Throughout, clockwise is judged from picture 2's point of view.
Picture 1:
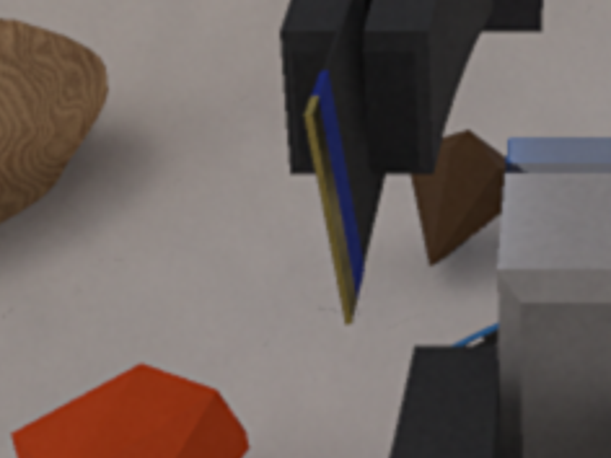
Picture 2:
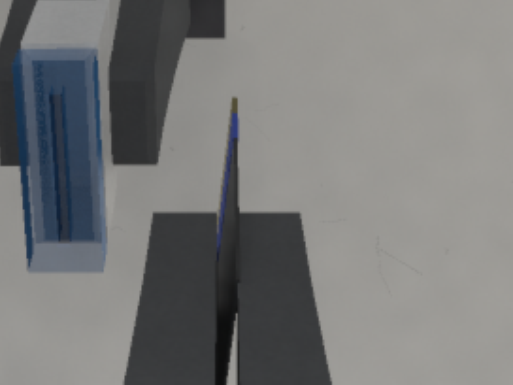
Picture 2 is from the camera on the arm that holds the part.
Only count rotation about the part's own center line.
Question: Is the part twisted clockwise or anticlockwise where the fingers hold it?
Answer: Clockwise

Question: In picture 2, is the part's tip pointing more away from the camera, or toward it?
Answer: Away
